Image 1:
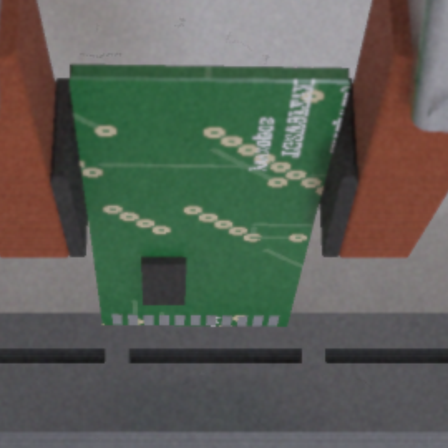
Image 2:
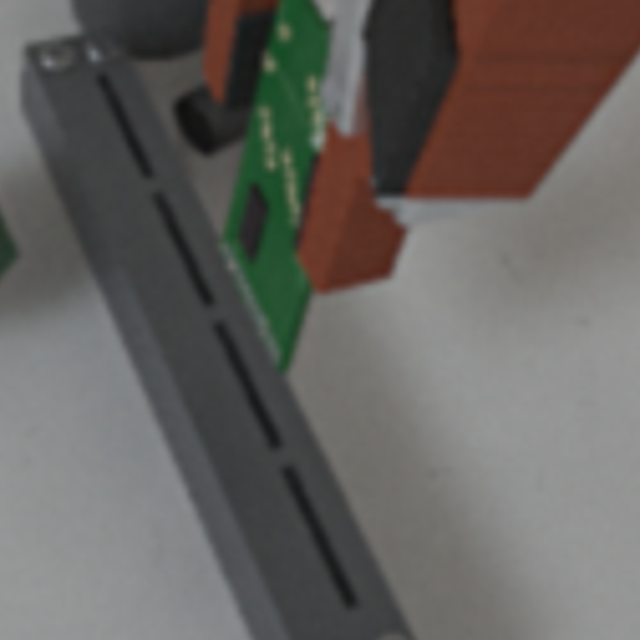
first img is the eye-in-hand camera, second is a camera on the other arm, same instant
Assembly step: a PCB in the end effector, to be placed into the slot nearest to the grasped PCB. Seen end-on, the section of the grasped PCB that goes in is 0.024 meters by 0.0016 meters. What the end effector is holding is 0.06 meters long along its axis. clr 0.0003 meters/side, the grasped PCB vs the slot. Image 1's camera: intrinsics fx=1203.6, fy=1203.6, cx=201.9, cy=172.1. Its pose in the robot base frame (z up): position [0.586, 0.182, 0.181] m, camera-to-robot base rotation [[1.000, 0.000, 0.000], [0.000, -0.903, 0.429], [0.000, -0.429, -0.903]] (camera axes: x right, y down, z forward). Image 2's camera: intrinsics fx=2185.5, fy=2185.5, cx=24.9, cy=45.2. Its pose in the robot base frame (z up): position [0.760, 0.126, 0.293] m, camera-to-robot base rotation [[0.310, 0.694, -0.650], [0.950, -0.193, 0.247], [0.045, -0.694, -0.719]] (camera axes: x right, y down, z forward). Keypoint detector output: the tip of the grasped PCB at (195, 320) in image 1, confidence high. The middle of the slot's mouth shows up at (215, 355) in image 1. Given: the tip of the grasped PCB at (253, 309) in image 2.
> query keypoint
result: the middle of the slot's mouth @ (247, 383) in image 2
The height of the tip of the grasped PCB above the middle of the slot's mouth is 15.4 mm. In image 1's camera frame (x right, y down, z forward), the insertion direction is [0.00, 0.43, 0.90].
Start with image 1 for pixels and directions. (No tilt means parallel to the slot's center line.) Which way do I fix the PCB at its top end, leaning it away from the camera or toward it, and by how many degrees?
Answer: Toward the camera, 2°
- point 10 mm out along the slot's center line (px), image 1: (215, 334)
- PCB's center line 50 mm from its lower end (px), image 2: (314, 86)
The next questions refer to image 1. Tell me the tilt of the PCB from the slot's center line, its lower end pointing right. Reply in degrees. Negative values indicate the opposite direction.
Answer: -2
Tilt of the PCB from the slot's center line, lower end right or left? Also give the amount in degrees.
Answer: left, 2 degrees
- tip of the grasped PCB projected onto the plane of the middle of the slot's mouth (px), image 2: (241, 369)
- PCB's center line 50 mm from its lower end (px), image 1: (206, 132)
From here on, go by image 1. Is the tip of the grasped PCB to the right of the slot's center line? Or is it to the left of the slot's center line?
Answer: left
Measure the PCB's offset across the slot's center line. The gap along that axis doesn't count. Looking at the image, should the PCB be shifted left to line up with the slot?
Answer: No
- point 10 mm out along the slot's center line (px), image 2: (255, 345)
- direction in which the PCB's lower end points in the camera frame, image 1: [-0.03, 0.46, 0.89]
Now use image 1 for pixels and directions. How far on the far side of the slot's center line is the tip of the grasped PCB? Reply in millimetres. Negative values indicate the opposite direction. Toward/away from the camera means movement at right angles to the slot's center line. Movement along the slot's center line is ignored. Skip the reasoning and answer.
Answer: 0
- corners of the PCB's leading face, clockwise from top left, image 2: (219, 248), (228, 246), (288, 372), (278, 374)
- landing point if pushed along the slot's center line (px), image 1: (195, 355)
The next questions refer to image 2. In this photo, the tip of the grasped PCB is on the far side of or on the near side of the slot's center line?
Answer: far side
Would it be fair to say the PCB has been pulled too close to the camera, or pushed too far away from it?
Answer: pushed
